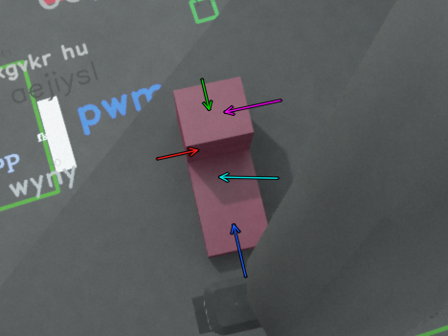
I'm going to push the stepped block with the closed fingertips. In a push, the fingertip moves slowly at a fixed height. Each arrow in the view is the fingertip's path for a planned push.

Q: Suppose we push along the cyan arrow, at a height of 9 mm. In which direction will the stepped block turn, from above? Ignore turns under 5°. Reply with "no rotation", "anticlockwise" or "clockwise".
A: clockwise
